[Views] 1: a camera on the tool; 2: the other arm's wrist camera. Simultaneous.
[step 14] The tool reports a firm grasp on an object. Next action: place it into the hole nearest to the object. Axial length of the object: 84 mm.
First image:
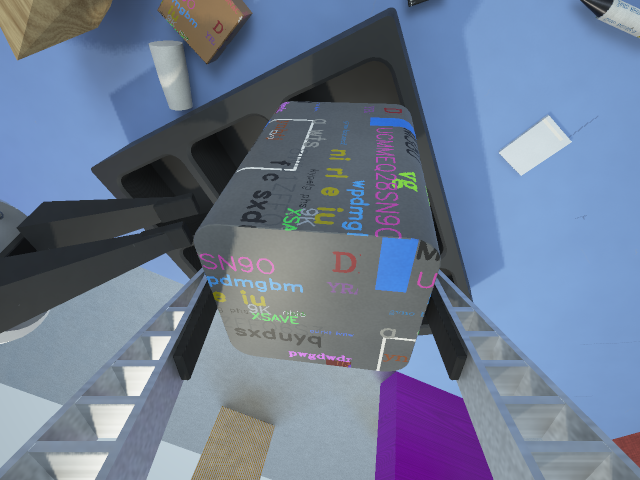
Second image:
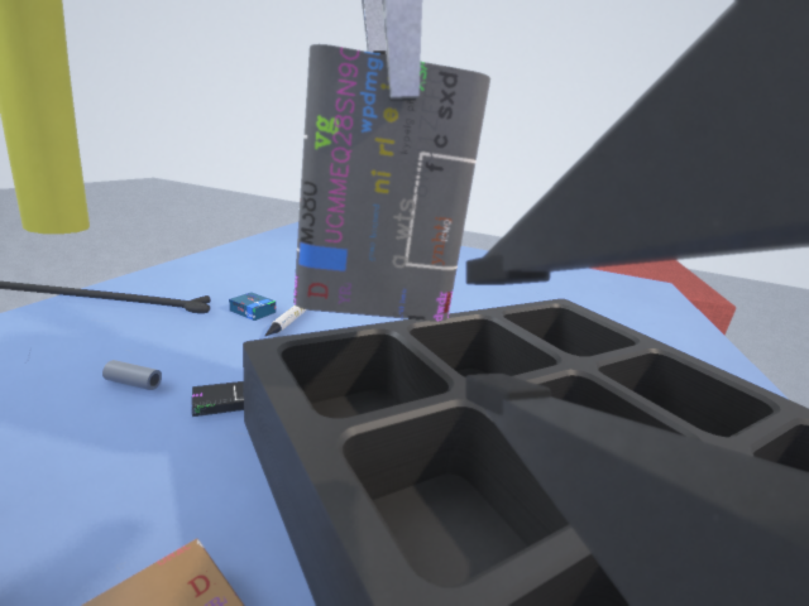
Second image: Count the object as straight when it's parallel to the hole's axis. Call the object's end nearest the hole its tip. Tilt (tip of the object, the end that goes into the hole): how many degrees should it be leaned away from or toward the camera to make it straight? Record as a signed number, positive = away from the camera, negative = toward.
3.7°

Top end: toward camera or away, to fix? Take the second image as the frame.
toward
